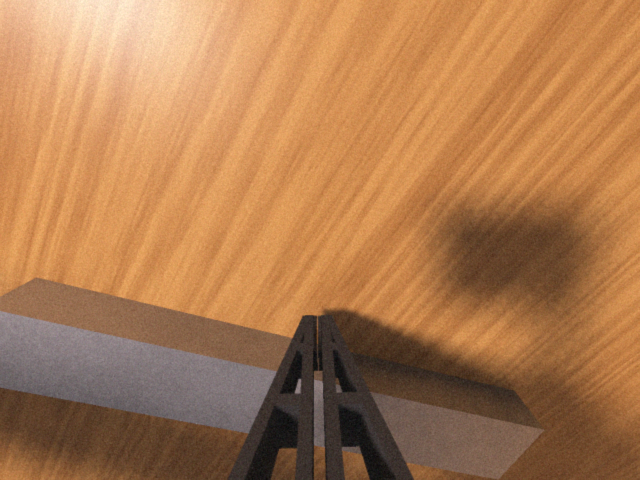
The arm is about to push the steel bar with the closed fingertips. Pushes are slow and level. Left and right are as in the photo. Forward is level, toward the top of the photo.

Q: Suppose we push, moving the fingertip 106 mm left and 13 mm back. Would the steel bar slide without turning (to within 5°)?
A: No

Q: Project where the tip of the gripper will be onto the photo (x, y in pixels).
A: (56, 352)
